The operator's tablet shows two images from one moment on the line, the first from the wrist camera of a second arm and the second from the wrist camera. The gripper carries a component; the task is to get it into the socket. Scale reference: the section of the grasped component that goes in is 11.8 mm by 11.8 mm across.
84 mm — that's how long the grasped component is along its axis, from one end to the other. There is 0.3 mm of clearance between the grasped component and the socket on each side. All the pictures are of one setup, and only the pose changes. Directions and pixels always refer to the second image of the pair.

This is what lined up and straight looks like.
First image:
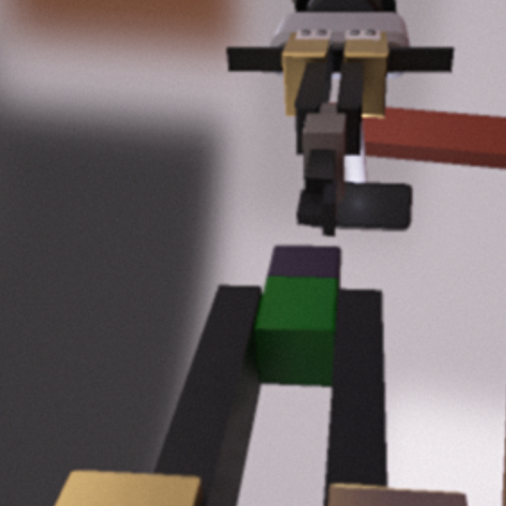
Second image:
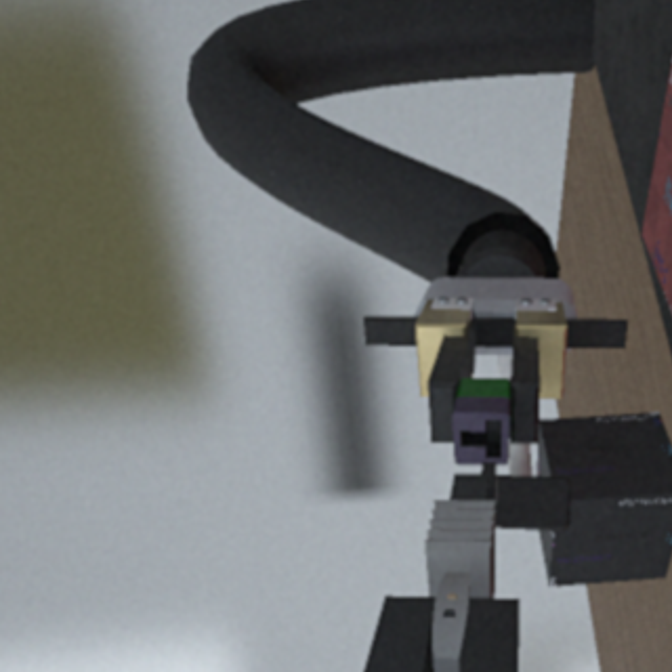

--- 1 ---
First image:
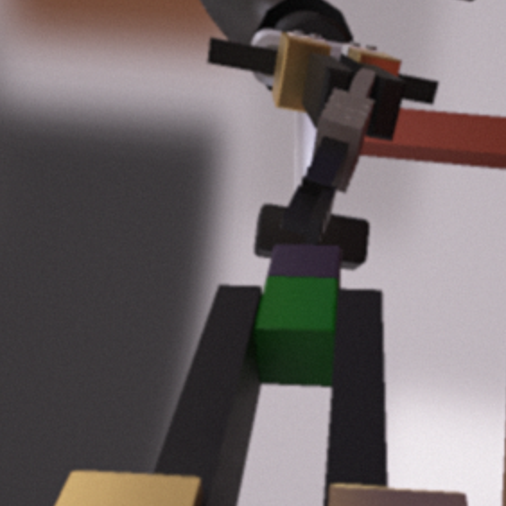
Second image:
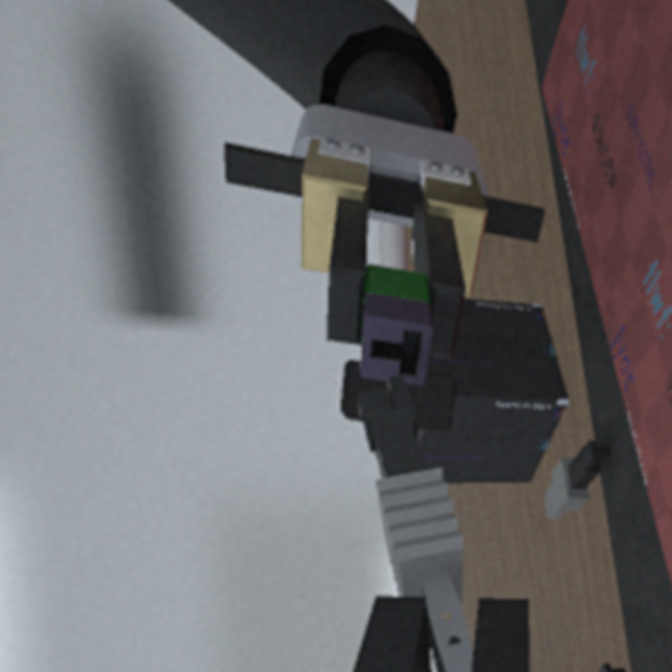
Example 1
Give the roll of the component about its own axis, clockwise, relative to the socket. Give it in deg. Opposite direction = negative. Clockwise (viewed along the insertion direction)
-12
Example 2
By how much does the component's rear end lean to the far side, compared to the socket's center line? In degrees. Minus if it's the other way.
12
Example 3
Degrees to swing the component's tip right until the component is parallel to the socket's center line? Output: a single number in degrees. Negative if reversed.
11
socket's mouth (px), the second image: (395, 352)

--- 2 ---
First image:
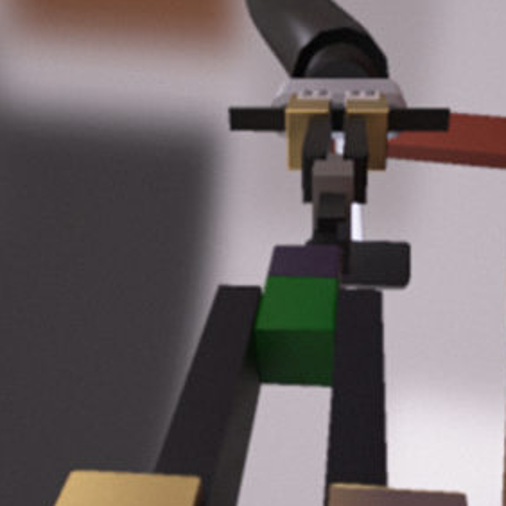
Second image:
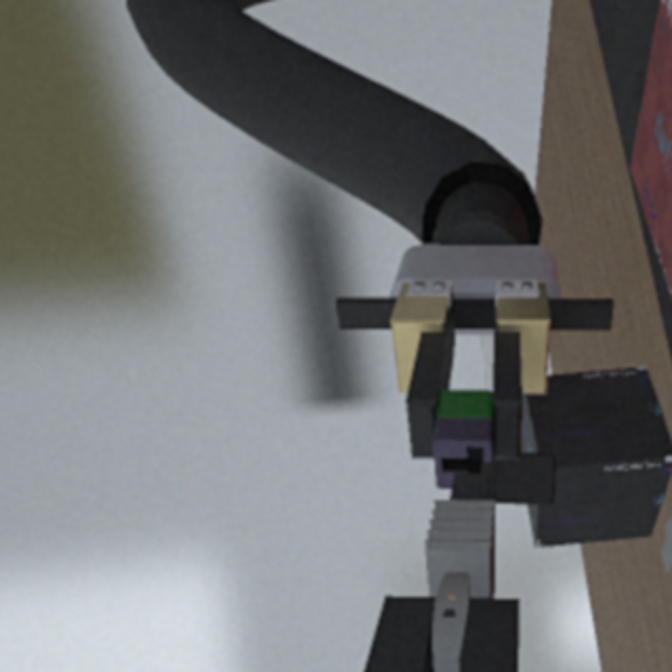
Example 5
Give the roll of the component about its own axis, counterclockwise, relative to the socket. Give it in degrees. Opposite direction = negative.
0
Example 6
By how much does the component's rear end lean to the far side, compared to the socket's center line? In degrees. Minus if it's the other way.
-7
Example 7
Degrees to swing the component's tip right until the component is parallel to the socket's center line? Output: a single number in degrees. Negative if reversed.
-2
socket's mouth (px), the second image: (462, 465)
